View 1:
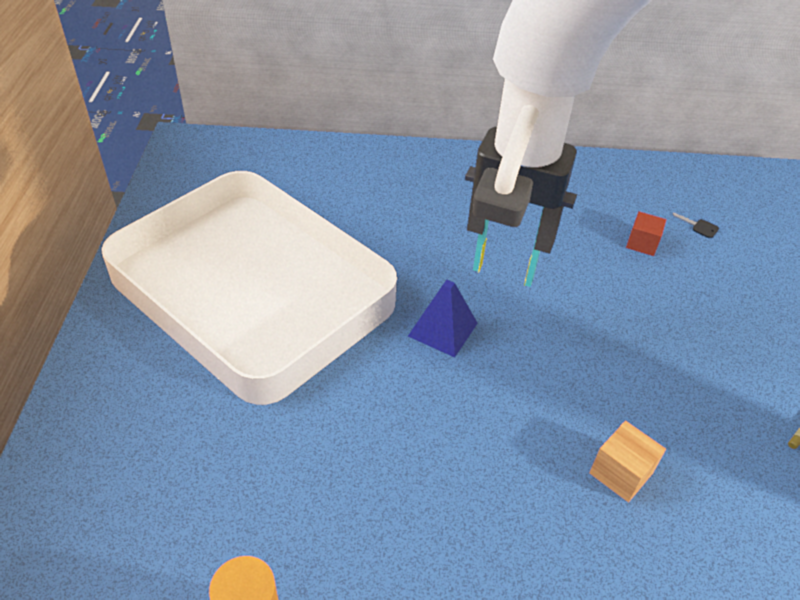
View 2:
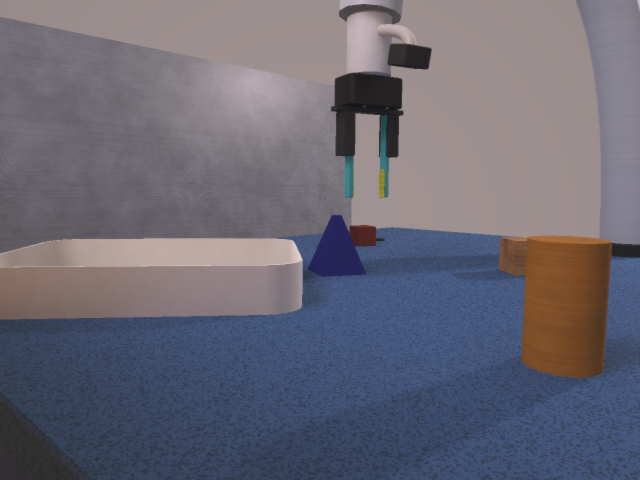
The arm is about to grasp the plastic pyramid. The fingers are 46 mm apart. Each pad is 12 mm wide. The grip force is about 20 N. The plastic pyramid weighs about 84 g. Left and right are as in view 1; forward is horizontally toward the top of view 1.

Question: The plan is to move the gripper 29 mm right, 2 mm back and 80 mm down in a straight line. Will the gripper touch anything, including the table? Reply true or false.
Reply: false
